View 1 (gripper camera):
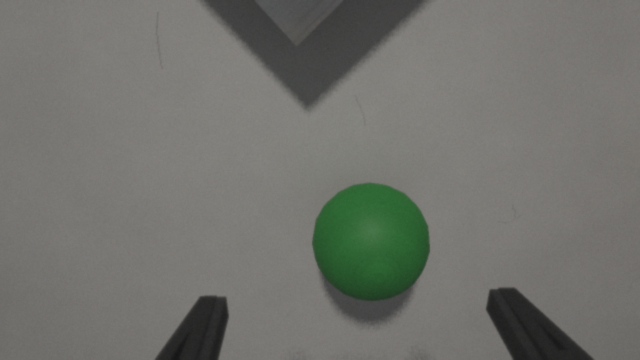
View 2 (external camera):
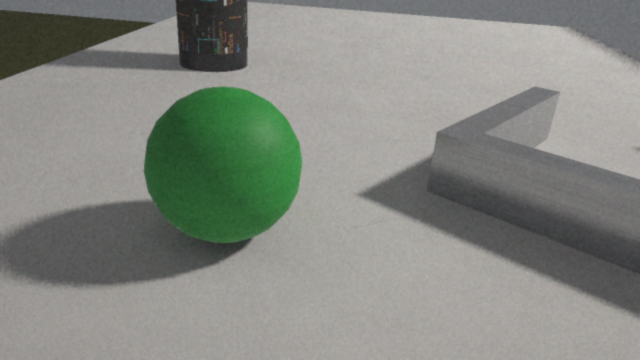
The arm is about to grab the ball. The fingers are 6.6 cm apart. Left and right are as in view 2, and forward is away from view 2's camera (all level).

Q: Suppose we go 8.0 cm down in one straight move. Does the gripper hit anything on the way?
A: No
